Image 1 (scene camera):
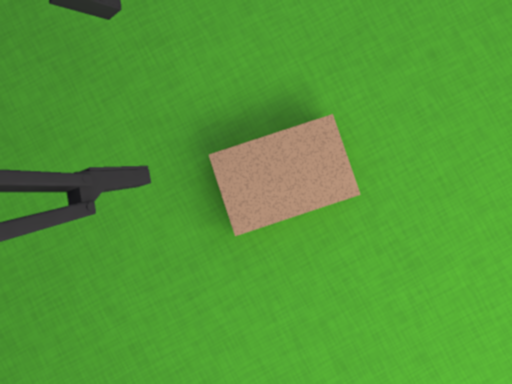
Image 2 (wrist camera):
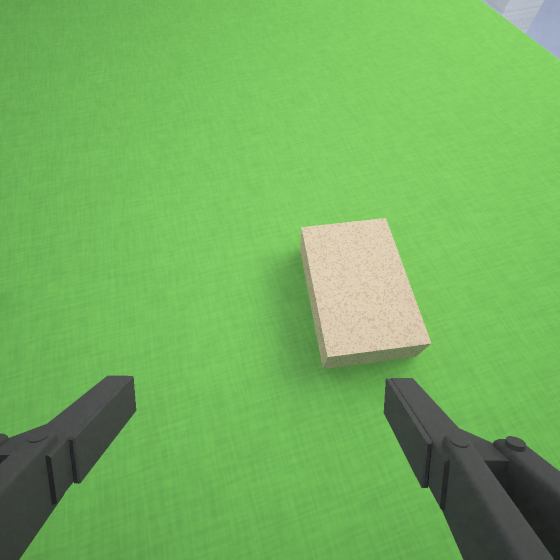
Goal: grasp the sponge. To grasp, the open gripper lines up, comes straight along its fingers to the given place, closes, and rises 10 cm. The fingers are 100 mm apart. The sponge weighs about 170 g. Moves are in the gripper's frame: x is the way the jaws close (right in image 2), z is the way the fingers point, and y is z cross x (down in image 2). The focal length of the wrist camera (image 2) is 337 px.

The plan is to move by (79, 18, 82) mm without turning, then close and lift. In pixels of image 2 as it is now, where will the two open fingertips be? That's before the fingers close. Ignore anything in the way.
(313, 355) and (468, 356)

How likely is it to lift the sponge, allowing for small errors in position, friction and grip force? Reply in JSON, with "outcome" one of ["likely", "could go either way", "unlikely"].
{"outcome": "unlikely"}

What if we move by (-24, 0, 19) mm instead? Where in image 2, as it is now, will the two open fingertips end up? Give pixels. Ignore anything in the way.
(100, 371) and (318, 373)

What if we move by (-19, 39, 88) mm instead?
(168, 379) and (315, 380)
